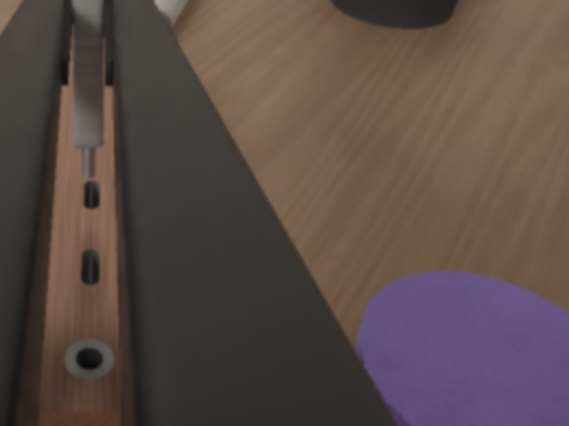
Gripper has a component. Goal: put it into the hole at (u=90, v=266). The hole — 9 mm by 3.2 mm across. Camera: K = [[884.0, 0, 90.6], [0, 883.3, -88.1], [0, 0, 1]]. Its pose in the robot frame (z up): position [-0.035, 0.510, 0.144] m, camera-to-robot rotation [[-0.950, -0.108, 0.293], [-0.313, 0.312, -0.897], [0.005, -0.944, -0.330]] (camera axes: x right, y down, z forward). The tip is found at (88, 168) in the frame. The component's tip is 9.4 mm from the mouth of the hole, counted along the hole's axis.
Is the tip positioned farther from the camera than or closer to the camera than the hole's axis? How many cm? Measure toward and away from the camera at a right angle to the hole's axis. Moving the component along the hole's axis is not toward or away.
Farther, 1.5 cm

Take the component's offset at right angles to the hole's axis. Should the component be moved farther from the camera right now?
No

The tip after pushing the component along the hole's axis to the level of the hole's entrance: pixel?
(88, 210)

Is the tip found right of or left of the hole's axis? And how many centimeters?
0.0 cm

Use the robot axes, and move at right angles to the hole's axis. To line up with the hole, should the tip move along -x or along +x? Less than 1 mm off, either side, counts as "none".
-x

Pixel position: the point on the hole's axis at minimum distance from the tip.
(90, 222)

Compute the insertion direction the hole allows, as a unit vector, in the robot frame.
[0.00, 0.00, -1.00]

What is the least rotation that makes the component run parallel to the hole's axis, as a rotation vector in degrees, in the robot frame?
[-8, -3, 0]

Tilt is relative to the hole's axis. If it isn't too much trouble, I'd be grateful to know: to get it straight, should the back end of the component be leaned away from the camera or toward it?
Toward

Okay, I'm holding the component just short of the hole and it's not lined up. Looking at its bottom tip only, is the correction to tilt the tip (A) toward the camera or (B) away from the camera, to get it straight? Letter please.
B

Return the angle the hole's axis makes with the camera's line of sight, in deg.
49°

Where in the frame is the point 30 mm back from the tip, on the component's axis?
(88, 16)

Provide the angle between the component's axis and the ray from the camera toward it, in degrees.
63°

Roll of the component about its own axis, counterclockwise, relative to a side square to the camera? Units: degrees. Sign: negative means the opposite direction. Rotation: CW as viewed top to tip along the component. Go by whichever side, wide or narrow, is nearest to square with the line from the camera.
-1

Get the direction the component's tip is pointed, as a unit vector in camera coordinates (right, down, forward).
[0.00, 0.98, 0.18]

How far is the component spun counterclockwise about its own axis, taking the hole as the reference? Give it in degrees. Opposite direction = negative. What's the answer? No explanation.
0
